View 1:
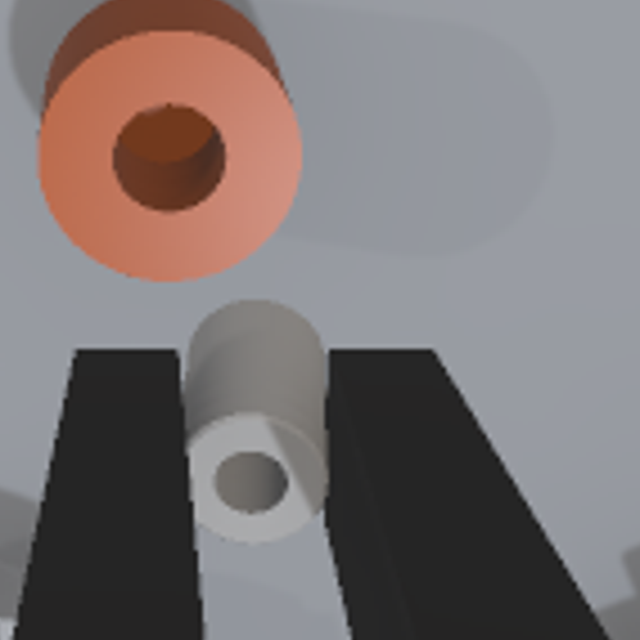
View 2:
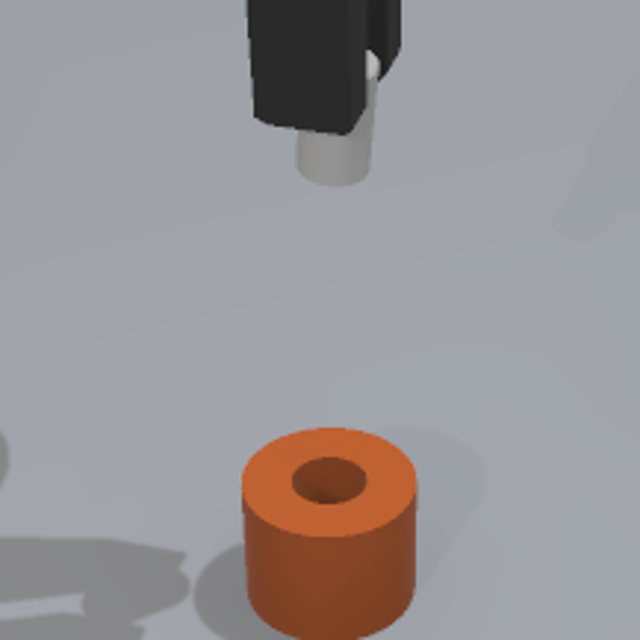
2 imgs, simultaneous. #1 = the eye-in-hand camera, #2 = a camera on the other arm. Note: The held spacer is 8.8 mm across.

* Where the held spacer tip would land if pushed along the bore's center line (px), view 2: [337, 461]
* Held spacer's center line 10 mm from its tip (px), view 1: [252, 442]
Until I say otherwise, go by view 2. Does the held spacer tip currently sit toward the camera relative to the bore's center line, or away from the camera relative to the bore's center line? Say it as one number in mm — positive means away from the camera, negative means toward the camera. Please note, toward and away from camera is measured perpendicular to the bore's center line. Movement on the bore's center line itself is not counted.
+4.0
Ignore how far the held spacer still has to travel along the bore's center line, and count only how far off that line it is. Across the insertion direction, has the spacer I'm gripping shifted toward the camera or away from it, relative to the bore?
It has shifted away from the camera.
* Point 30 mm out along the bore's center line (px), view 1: [182, 281]
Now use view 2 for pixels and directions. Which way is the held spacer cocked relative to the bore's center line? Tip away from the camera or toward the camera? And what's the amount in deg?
Away, 7°
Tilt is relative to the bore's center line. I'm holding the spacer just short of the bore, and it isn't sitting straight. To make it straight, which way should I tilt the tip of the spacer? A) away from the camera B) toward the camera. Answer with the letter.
B
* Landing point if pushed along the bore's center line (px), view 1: [217, 157]
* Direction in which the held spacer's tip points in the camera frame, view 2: [-0.11, 0.71, 0.70]
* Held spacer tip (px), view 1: [256, 359]
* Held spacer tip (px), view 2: [332, 164]
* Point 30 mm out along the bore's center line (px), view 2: [325, 287]
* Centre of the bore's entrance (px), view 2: [329, 480]
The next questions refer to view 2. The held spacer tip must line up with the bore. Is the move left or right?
Left
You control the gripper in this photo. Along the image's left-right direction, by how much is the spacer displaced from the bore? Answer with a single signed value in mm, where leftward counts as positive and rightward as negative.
-1.1 mm
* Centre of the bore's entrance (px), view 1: [169, 158]
